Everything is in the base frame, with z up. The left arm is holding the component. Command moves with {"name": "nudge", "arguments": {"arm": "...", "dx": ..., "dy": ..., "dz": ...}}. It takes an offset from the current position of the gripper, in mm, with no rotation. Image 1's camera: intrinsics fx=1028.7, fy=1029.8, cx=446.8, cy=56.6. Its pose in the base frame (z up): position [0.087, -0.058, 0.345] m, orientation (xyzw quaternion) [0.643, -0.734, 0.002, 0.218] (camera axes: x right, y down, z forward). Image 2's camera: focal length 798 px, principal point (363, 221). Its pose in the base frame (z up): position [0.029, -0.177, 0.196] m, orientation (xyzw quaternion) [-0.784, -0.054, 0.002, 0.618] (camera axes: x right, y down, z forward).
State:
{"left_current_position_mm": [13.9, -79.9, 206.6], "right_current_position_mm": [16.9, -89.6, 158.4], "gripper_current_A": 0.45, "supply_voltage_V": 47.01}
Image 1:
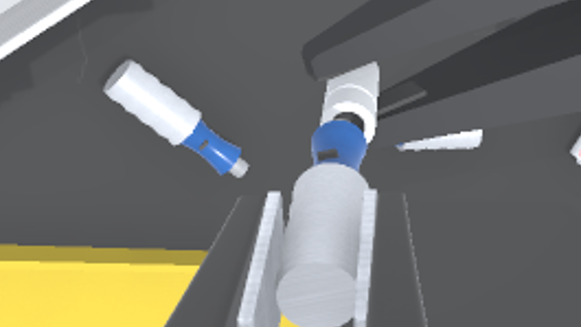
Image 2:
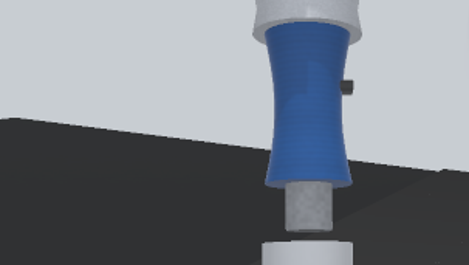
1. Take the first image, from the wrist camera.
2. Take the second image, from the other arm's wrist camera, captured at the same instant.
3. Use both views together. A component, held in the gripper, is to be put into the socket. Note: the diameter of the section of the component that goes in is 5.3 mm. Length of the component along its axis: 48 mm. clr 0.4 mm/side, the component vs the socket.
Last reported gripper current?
0.45 A

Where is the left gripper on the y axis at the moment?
-79.9

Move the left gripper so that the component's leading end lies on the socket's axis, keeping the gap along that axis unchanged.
{"name": "nudge", "arguments": {"arm": "left", "dx": 0.0, "dy": -1.2, "dz": 0.4}}
